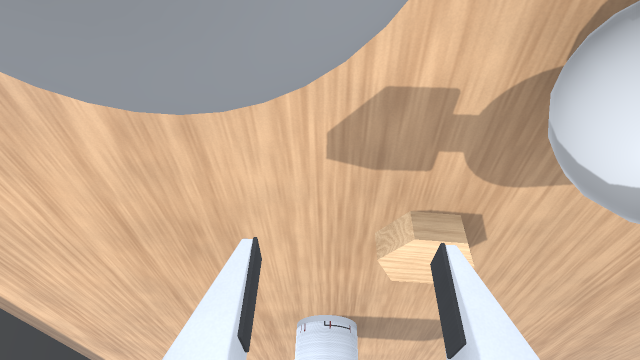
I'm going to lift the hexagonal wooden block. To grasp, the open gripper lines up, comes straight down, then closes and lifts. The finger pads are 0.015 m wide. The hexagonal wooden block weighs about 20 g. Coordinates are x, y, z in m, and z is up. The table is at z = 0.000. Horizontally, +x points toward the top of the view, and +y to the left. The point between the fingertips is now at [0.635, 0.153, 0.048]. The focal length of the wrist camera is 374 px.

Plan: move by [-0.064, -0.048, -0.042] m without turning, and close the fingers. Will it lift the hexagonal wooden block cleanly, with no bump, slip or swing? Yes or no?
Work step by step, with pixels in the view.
Open fingertips: [369, 241] and [482, 245]
Their height above the table: 0.006 m
Way in: clear.
The fingers overlap it by 0.011 m from their tips.
Width at the pads: 0.053 m
Once gripped, the pads press on it head-on.
Weight: about 20 g
Center of mass: [423, 249], 0.002 m horizontally from the middle of where it's gripped
The pads can hold that.
Answer: Yes

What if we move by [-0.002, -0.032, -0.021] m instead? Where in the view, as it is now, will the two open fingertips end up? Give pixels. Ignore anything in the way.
[346, 205] and [503, 210]

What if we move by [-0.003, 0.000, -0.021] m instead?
[267, 206] and [424, 210]
